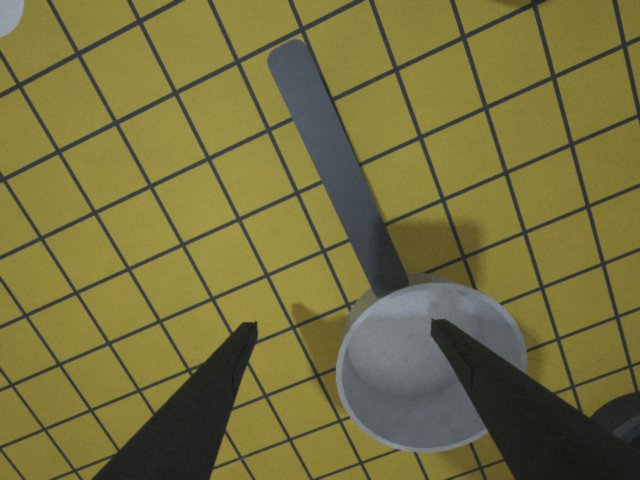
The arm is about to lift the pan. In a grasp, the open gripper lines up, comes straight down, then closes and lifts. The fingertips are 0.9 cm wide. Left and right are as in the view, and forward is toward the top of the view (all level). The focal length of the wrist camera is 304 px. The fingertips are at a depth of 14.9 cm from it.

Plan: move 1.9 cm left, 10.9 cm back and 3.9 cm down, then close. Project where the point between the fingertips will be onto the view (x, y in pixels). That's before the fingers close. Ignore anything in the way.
[310, 445]

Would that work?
No
